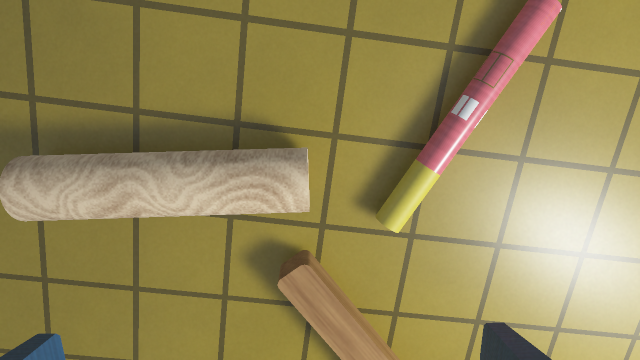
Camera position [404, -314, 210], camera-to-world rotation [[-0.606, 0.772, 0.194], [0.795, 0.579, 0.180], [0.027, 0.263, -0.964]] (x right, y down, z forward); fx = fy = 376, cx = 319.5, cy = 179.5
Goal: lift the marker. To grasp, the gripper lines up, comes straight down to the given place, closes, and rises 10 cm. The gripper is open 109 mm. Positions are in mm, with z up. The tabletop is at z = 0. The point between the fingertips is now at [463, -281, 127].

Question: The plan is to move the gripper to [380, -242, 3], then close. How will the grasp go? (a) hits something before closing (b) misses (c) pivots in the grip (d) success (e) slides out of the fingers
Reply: d

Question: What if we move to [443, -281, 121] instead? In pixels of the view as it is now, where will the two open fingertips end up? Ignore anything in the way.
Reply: [114, 283] and [523, 274]

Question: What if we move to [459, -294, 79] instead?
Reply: [117, 234] and [408, 229]

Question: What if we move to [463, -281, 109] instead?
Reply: [100, 310] and [456, 302]
